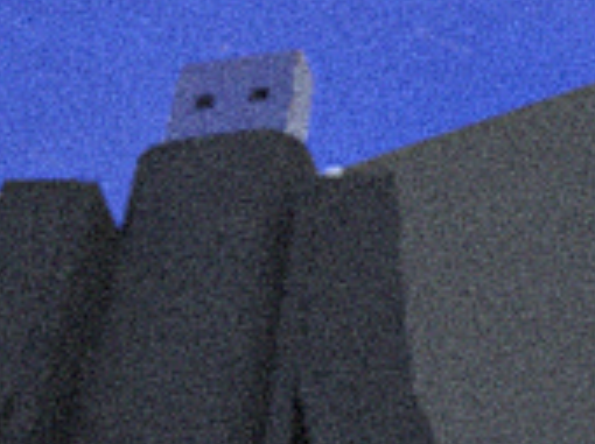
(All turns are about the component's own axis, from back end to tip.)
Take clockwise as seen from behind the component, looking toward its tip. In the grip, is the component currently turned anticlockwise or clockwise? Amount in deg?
anticlockwise, 10°
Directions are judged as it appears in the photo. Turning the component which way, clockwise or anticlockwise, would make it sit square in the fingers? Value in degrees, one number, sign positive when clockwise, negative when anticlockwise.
10
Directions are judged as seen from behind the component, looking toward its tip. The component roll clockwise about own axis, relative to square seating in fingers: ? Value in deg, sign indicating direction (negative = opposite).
-10
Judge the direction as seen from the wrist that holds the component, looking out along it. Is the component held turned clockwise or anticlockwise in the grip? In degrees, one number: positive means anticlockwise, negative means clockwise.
10
